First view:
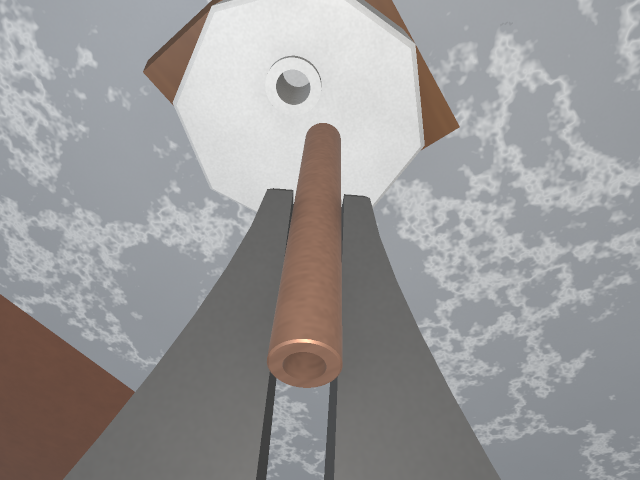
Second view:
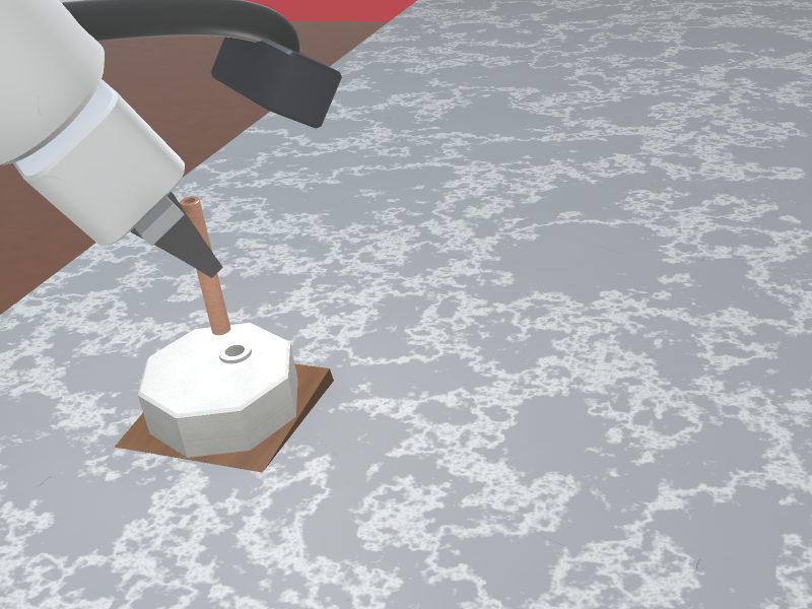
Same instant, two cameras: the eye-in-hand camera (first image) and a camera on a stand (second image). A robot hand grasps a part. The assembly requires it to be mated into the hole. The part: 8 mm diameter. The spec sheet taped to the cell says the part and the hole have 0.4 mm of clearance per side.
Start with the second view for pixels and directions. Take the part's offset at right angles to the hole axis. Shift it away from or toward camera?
Away
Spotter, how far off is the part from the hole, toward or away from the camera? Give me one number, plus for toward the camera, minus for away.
+9.7 mm
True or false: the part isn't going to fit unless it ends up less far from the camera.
False
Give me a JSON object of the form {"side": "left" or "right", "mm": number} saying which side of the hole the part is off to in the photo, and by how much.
{"side": "left", "mm": 3.4}
